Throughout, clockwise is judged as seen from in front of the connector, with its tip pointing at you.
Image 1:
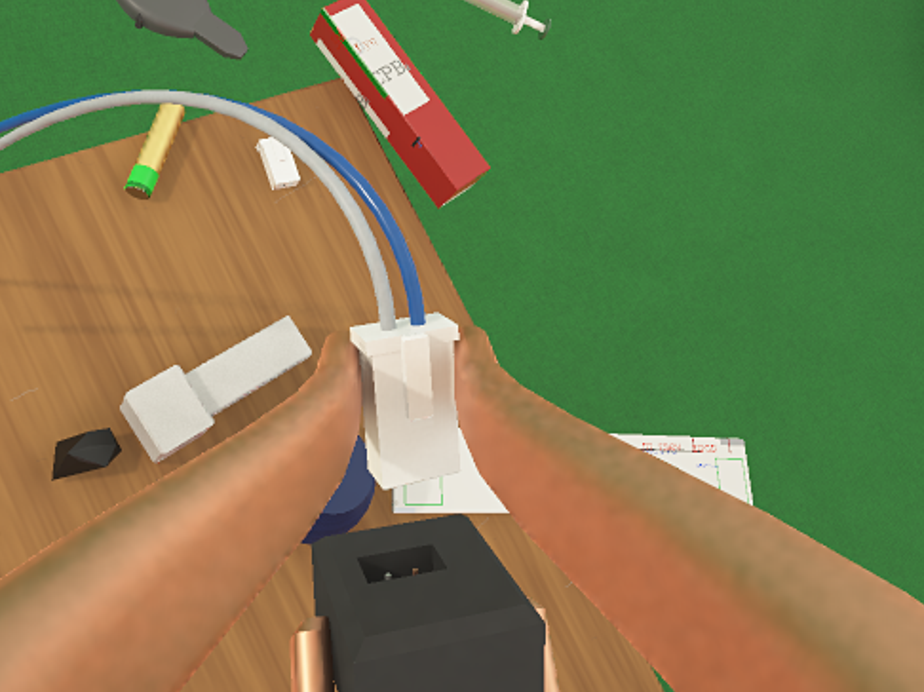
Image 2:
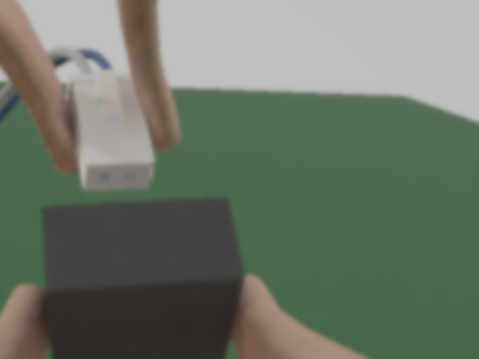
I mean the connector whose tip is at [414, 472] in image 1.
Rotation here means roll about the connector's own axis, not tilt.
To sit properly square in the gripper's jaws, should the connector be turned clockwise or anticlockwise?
Anticlockwise
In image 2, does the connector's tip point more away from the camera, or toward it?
Toward
